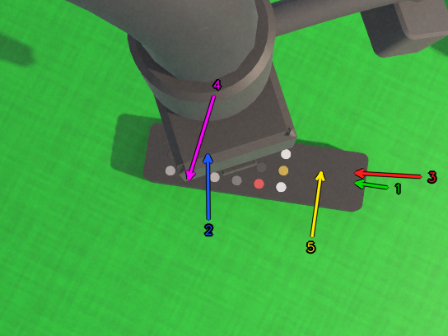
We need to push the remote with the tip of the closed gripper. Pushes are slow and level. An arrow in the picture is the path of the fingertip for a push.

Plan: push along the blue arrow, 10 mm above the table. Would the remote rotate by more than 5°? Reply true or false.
true
